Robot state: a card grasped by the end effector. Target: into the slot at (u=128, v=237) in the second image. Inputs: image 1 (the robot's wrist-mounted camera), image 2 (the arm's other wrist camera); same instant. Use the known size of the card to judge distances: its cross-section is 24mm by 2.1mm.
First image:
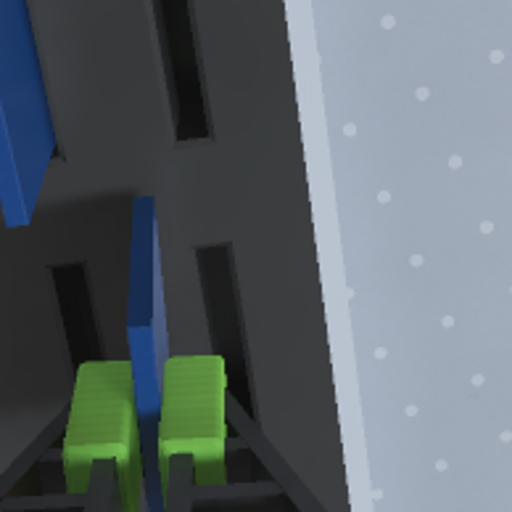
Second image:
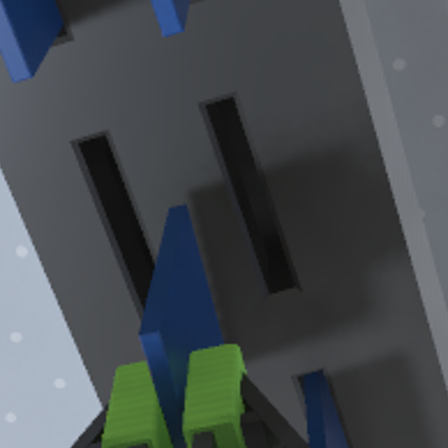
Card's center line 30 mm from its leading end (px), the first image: x=152, y=442
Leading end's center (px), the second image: x=202, y=295
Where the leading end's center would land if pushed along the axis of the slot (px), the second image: x=203, y=285
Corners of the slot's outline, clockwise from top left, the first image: x=194, y=251, x=226, y=247, x=259, y=449, x=229, y=453

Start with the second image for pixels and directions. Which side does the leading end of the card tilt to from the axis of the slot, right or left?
Right
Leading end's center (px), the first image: x=154, y=303
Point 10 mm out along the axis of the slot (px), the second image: x=121, y=270
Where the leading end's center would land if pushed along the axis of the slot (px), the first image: x=155, y=291

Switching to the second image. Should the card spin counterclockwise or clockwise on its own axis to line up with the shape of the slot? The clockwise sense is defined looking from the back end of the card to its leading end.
Counterclockwise
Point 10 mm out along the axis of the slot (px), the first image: x=227, y=398
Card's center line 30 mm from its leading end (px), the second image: x=181, y=428
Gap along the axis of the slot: 3.0 mm
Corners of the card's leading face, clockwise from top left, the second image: x=169, y=206, x=186, y=203, x=233, y=377, x=217, y=380

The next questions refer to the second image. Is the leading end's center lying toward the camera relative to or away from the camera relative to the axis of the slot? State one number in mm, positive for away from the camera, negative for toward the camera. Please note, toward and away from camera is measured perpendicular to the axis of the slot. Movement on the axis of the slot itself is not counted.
4.8
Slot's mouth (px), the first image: x=227, y=354
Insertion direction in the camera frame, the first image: [-0.04, -0.45, 0.89]

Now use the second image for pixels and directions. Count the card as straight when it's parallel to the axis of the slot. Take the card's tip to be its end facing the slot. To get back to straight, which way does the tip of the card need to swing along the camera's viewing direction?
Away from the camera

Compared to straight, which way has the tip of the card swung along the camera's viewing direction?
Toward the camera

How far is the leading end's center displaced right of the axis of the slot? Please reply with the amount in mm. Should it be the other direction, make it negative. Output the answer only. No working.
9.8

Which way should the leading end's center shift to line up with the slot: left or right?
Left

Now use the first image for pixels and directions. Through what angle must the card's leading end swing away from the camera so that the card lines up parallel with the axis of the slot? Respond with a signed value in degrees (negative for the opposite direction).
-1
